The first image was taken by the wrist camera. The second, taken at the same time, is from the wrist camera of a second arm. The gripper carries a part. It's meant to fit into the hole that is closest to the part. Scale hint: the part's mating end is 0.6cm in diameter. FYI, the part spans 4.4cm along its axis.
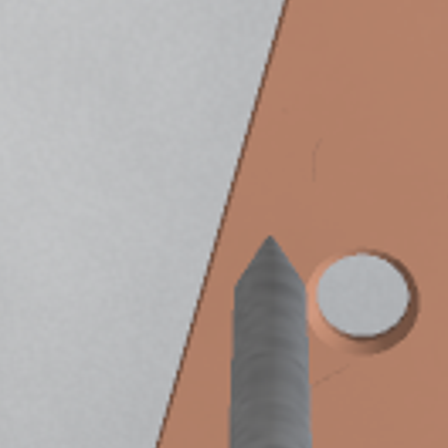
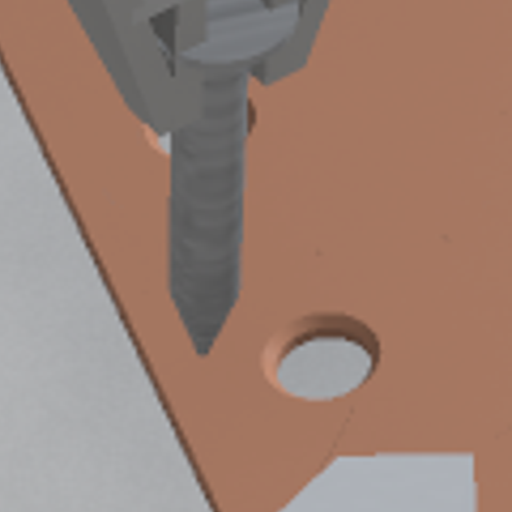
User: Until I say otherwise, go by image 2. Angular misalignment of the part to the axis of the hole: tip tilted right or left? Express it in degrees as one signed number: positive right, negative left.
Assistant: -9
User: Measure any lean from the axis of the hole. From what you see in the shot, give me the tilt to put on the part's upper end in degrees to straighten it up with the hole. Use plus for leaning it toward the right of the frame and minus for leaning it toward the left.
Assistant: -9°
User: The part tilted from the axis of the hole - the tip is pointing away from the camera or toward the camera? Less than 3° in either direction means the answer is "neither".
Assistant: Away
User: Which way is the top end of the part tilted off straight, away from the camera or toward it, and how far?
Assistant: Toward the camera, 6 degrees
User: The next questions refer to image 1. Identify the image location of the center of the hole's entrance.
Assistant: [361, 302]
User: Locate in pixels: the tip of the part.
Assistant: [270, 241]
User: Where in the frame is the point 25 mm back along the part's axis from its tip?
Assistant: [270, 408]
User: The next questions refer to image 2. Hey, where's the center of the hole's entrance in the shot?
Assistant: [321, 356]
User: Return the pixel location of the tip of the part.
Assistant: [202, 353]
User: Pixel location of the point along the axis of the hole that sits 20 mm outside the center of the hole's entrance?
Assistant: [289, 192]
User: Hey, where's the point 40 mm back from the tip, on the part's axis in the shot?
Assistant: [211, 32]
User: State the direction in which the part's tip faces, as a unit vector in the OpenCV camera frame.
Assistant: [-0.16, 0.56, 0.82]
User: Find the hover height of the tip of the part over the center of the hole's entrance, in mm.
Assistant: 1 mm
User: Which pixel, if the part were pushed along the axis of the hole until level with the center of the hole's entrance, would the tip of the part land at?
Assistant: [205, 364]
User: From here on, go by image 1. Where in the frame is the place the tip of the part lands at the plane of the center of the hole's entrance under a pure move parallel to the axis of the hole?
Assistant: [271, 235]
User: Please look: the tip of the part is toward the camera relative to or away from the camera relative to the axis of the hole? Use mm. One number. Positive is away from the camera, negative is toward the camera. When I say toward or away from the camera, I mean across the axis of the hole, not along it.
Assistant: -5
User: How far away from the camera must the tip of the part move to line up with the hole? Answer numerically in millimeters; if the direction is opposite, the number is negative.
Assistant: 5
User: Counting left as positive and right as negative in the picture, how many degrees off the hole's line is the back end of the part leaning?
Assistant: -7°
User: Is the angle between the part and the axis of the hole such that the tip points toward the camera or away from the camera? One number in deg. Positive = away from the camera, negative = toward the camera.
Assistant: -9
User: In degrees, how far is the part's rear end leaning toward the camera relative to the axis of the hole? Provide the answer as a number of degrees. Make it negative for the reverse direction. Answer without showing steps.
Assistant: -9
